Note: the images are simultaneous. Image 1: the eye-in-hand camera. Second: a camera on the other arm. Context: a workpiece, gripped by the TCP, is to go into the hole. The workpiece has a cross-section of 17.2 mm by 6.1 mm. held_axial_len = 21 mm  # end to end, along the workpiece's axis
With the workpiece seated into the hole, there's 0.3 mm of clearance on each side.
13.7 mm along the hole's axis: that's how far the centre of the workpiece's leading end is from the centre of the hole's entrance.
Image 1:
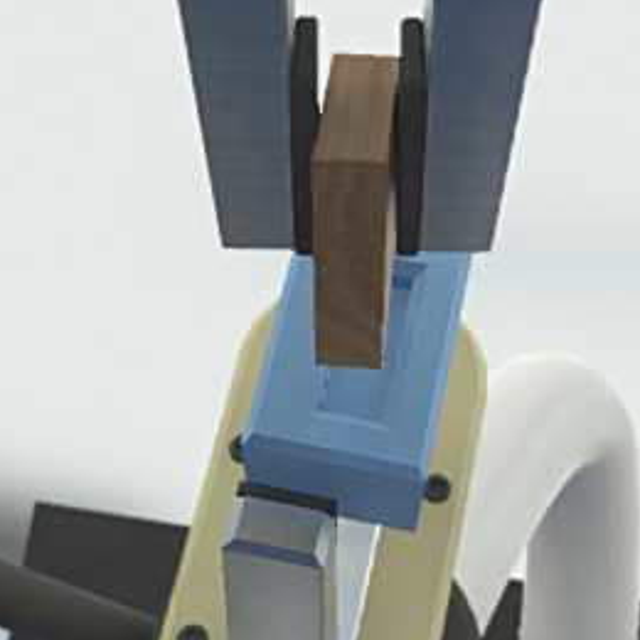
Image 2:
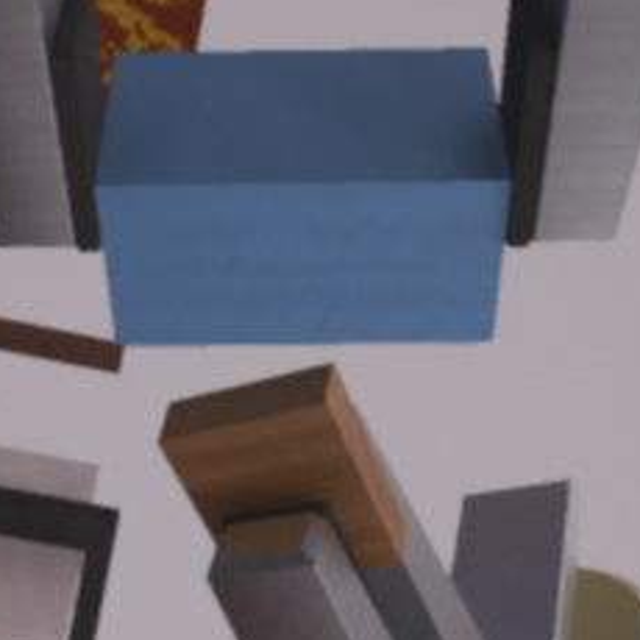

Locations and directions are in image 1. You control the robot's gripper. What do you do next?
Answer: Tilt the workpiece's back end 2° right and 22° toward the camera, pivoting on its leading end. Turn it 7° clockwise, as seen from its back end. Shift the workpiece 1 mm right and 5 mm away from the camera. Then slide it straight in.
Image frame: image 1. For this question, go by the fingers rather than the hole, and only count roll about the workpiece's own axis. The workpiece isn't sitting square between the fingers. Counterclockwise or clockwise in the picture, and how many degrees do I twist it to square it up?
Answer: Counterclockwise, 4°
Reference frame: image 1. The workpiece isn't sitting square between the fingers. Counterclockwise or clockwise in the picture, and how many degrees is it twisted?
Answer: Clockwise, 4°
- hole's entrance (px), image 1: (367, 337)
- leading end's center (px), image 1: (356, 309)
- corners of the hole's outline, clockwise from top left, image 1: (353, 260), (414, 272), (381, 417), (318, 404)
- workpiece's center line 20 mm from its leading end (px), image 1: (358, 118)
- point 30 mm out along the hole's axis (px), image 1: (380, 162)
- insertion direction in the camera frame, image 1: [-0.04, 0.36, 0.93]
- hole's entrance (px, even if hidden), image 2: (296, 276)
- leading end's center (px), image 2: (244, 401)
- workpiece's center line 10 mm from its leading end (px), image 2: (284, 479)
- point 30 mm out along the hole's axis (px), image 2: (298, 517)
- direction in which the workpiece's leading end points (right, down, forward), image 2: [-0.38, -0.69, -0.62]
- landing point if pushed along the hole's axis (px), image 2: (238, 281)
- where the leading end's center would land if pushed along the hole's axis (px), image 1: (352, 376)
